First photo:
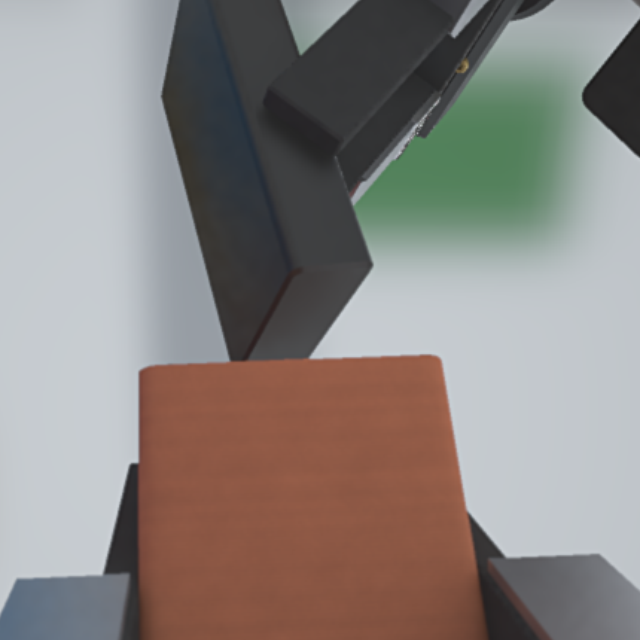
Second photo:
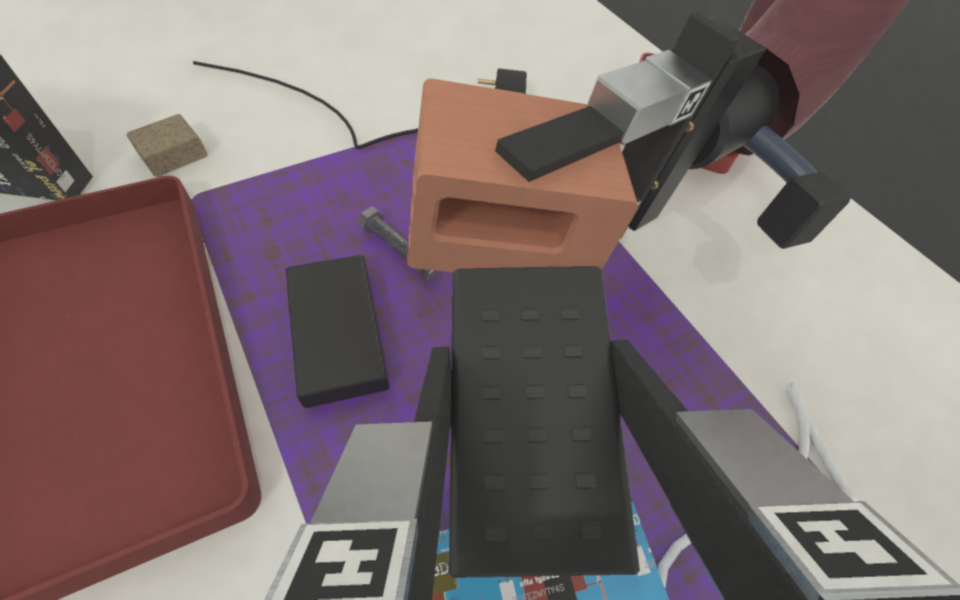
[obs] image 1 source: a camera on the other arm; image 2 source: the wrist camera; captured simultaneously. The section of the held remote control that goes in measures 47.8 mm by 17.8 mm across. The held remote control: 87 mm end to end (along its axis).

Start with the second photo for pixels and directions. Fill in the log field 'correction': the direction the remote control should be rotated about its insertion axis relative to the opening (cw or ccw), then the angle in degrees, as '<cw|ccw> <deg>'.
cw 12

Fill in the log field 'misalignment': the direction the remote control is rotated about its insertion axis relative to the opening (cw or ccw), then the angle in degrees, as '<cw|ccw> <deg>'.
ccw 12

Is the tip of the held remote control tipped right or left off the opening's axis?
Right

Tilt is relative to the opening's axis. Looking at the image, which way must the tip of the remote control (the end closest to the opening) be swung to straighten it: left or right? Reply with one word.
left

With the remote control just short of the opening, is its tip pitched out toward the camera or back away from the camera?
Out toward the camera

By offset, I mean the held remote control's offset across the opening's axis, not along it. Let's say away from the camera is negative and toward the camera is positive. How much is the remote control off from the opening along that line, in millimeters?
+0.8 mm

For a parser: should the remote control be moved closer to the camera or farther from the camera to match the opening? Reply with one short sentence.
It should be moved farther from the camera.

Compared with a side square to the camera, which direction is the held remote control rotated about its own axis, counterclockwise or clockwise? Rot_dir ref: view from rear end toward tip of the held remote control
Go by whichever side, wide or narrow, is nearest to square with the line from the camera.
Clockwise
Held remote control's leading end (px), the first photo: [297, 330]
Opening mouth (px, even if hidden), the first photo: [293, 451]
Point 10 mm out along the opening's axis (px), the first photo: [289, 406]
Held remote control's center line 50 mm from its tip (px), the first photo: [241, 144]
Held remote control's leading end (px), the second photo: [525, 279]
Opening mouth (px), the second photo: [504, 227]
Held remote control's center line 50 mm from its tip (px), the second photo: [534, 430]
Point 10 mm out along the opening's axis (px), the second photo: [506, 247]
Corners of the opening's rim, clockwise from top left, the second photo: [440, 199], [577, 216], [560, 251], [434, 237]
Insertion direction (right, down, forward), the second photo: [-0.04, -0.81, 0.59]
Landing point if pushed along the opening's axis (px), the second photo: [520, 224]
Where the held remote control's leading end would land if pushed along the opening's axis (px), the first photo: [307, 442]
